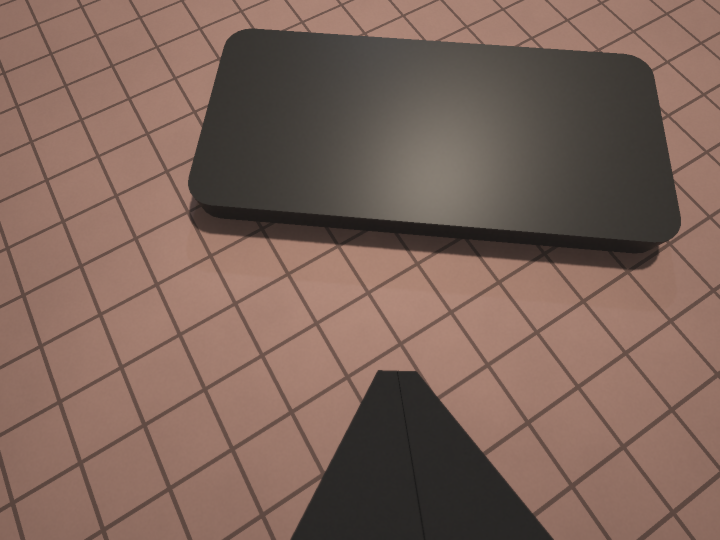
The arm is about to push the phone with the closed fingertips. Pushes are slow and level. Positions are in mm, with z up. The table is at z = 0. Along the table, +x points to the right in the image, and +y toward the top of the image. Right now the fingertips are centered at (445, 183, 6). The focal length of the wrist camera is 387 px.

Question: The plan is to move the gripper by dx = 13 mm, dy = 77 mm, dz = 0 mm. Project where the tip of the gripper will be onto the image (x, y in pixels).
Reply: (427, 159)

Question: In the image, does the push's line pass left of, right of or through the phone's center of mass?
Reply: Through it

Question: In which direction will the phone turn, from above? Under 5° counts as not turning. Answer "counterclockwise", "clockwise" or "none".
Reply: none
